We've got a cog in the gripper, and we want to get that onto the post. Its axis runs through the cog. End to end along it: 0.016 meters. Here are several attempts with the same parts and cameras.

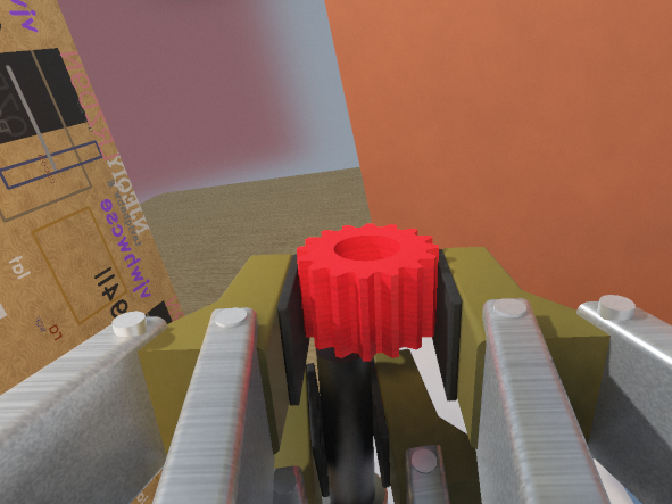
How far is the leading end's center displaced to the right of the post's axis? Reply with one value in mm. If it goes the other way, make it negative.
6
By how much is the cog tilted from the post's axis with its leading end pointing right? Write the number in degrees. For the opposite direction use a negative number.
0.0
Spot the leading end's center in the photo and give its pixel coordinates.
(369, 321)
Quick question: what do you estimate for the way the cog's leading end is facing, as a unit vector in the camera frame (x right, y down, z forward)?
[0.04, 0.91, 0.40]

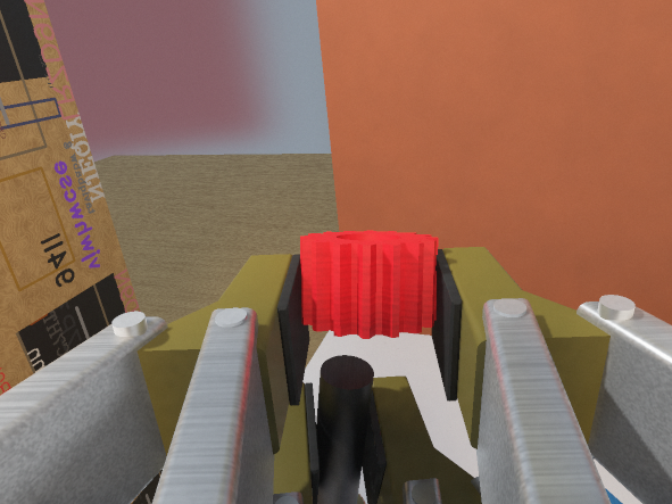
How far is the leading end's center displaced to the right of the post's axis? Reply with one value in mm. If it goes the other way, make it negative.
3
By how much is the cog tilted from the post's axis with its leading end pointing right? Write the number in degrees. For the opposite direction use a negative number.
5.8
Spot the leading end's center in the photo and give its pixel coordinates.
(368, 317)
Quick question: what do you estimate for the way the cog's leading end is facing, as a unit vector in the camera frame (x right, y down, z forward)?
[0.00, 0.99, 0.15]

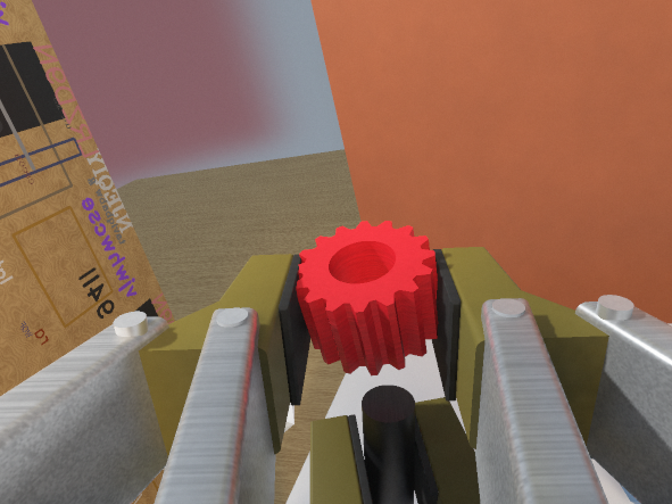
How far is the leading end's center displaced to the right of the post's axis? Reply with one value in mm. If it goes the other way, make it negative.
-2
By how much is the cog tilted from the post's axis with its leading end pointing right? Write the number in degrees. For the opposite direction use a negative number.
7.2
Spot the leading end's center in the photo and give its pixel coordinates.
(375, 323)
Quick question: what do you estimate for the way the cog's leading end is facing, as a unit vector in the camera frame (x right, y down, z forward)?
[0.18, 0.78, 0.60]

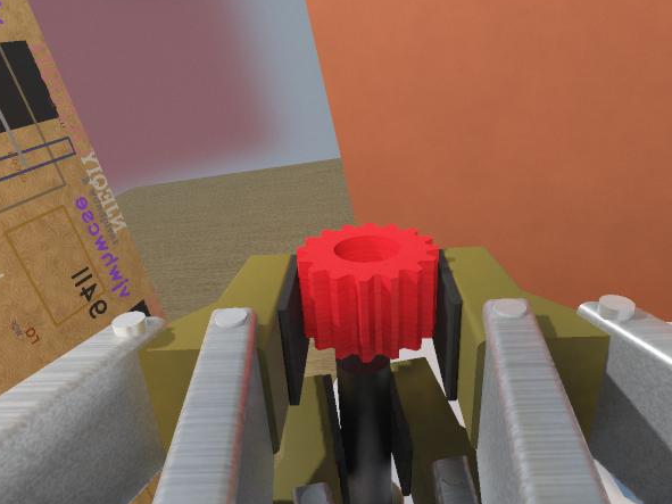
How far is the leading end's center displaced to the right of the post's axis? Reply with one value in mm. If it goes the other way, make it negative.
2
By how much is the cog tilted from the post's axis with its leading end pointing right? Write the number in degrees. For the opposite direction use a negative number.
0.0
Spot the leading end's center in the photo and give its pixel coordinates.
(369, 321)
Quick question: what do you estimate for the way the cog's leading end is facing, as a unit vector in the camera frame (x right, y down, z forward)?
[0.04, 0.91, 0.42]

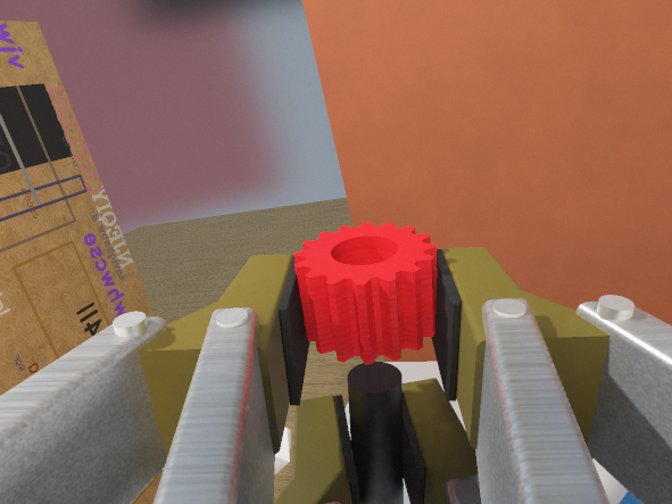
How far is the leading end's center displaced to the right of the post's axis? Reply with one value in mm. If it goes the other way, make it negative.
0
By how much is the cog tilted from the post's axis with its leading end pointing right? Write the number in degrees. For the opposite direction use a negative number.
2.8
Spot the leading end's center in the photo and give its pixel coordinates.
(371, 322)
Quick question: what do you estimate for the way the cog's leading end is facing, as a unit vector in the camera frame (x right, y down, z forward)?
[0.09, 0.89, 0.44]

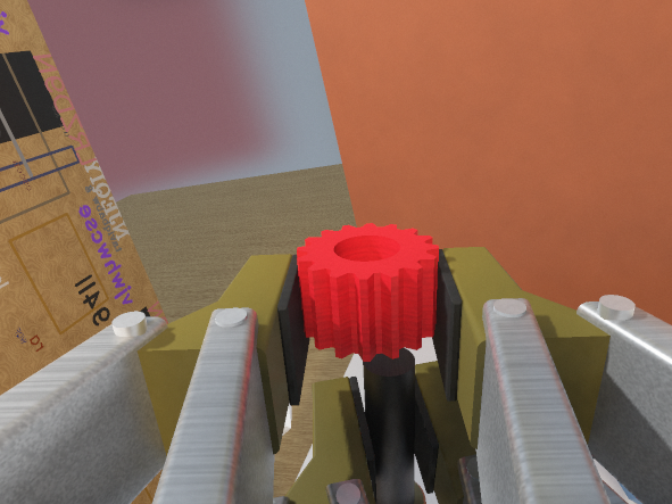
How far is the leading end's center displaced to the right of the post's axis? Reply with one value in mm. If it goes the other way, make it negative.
-4
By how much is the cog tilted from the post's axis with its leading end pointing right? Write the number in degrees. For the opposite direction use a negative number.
0.0
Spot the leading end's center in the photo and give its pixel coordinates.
(369, 321)
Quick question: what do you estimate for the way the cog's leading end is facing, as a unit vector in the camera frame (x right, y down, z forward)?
[0.05, 0.91, 0.41]

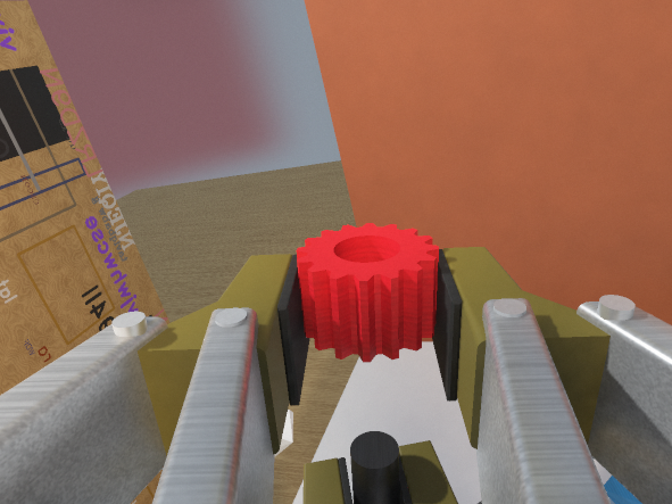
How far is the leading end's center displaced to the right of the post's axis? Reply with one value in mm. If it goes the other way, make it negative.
0
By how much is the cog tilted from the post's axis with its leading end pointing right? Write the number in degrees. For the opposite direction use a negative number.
0.0
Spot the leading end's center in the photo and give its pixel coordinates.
(369, 321)
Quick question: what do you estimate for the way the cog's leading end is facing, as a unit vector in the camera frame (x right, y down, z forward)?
[0.05, 0.91, 0.42]

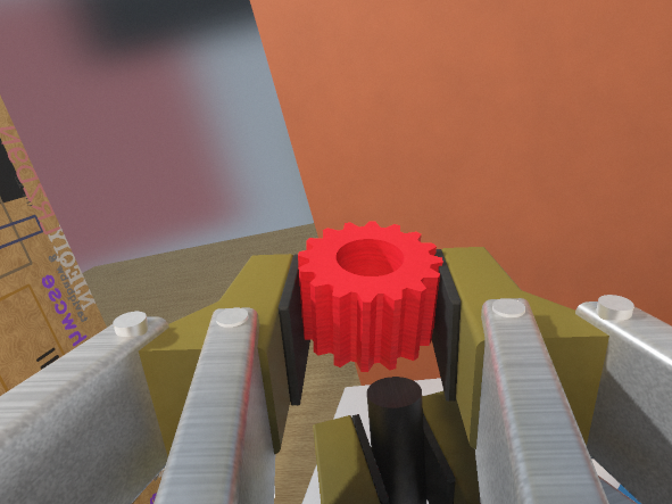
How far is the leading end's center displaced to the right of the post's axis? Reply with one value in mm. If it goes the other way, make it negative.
-4
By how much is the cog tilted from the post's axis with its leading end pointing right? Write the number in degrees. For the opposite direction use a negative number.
-5.2
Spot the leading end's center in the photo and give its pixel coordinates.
(367, 323)
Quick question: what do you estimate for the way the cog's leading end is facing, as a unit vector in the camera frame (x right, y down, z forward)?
[-0.01, 0.83, 0.56]
